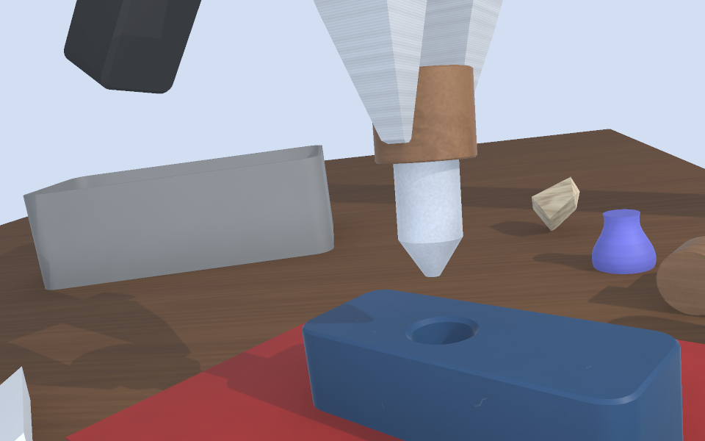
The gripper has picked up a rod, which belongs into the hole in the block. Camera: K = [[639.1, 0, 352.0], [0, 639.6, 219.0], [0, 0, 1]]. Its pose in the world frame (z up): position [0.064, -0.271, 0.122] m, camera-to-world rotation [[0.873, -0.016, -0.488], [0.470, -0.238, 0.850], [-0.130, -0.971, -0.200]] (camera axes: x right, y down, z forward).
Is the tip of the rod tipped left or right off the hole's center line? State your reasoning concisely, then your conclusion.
Tip at (432, 275)
50 mm back along its center line: (422, 109)
If it were straight, that would be at (414, 110)
The difference has a component of 8.4 px right
At about 3.45 px/mm, that's 8.4 / 3.45 = 2.4 mm
Its back end leans asin(2.4 / 50) = 3° that way, so its tip points left
Answer: left
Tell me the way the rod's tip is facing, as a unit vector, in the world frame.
[-0.01, -0.09, -1.00]
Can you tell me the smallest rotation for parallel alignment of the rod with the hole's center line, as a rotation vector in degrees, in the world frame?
[5, -1, 0]
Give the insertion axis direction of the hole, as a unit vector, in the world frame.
[0.00, 0.00, -1.00]
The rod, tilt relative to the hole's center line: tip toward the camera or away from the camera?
toward
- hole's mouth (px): (442, 329)
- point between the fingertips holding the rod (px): (423, 141)
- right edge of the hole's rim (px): (474, 326)
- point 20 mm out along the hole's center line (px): (435, 267)
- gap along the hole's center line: 17.6 mm
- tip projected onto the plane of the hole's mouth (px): (438, 329)
